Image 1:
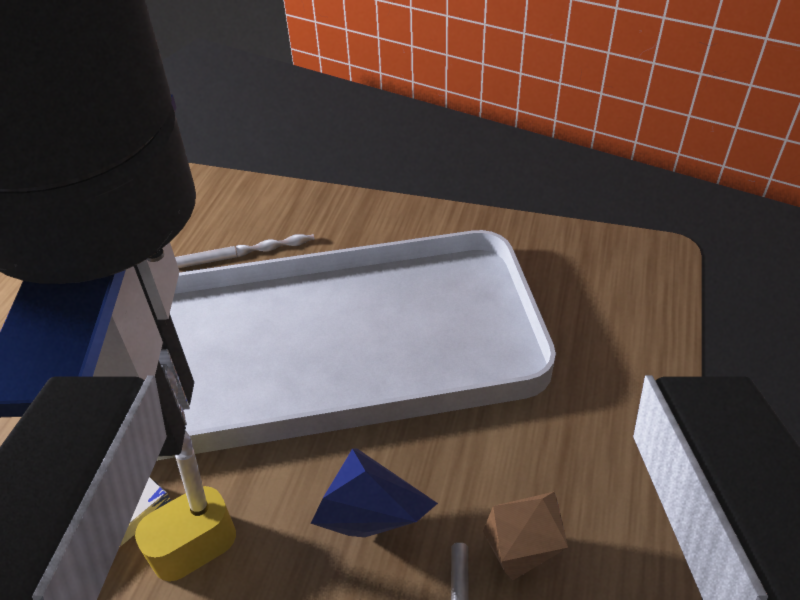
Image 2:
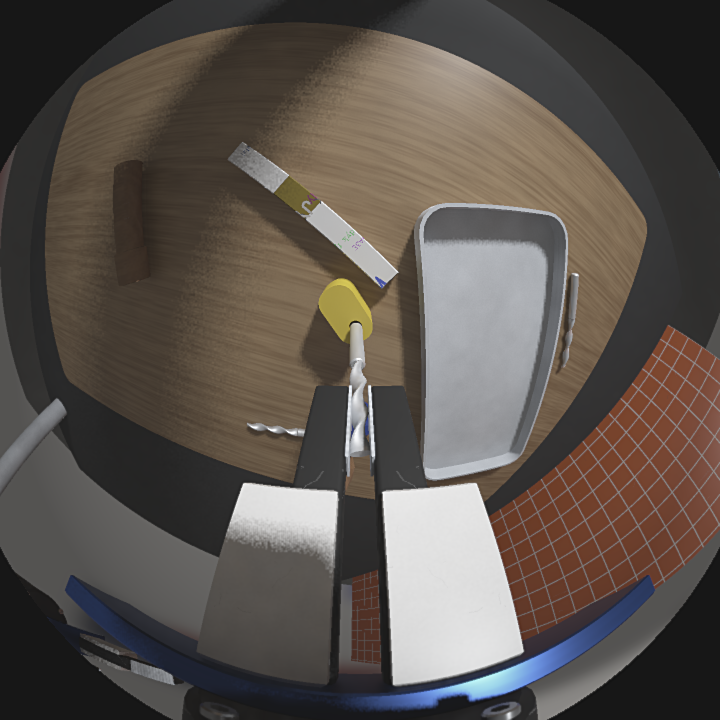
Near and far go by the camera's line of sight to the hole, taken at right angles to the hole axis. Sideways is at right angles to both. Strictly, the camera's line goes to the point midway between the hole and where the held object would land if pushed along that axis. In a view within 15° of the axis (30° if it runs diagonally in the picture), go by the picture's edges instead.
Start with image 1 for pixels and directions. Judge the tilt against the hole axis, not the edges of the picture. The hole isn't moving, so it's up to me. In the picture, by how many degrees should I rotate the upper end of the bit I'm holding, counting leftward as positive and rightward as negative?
5.0°
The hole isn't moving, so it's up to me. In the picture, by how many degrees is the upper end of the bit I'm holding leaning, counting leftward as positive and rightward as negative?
-5.0°
